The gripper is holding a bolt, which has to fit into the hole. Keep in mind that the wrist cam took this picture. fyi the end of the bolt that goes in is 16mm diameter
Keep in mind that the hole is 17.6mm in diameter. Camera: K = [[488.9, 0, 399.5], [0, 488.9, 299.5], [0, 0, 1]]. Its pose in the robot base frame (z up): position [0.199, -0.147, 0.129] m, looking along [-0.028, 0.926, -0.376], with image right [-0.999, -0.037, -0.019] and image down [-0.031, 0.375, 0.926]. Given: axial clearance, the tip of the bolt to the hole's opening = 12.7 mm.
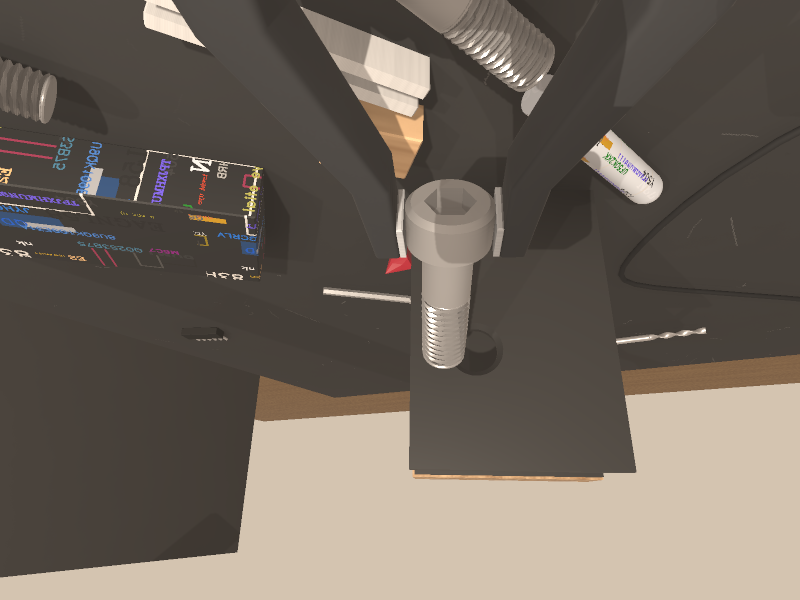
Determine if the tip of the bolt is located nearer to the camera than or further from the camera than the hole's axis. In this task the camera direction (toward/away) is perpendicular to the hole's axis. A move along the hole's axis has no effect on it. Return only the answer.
nearer
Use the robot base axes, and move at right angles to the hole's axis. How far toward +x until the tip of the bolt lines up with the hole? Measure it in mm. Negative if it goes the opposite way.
-12.7
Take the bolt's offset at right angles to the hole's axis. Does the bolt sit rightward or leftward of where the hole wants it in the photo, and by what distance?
Leftward, 11.9 mm
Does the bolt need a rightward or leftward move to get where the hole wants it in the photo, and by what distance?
Rightward, 11.9 mm
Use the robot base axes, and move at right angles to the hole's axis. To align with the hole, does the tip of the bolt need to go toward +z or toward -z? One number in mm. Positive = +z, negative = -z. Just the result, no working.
-5.2
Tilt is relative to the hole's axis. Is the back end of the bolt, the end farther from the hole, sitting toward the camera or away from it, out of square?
Away from it
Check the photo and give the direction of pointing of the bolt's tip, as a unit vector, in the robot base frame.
[-0.08, 0.93, 0.37]
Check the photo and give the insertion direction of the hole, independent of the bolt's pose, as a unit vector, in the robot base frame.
[-0.12, 0.99, 0.00]
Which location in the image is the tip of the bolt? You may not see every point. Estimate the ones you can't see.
(443, 352)
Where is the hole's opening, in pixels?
(475, 348)
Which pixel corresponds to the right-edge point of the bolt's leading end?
(463, 355)
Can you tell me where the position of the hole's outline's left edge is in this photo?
(453, 345)
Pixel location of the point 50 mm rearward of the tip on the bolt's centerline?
(448, 248)
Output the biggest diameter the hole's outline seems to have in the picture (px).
45 px
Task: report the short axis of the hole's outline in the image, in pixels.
42 px
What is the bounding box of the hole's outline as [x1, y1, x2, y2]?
[453, 327, 498, 370]
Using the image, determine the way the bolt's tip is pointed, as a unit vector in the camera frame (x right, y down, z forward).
[0.04, 0.69, 0.72]
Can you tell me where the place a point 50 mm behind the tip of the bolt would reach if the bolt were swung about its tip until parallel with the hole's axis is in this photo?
(444, 302)
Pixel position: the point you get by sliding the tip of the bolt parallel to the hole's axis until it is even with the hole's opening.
(443, 361)
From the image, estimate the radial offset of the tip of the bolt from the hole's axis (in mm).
13.8 mm
